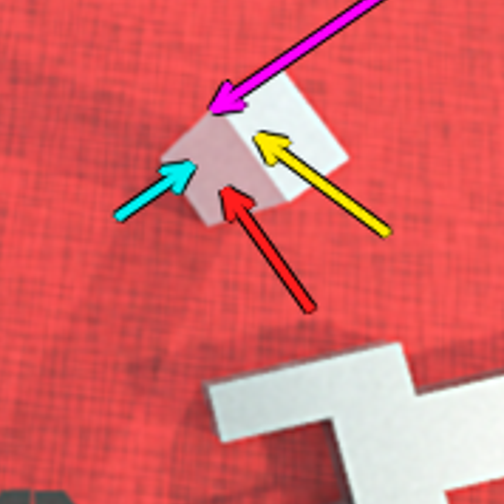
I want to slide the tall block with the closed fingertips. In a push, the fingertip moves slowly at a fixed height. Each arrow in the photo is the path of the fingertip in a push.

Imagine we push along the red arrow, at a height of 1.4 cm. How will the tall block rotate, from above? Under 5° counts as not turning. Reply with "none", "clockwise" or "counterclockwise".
none
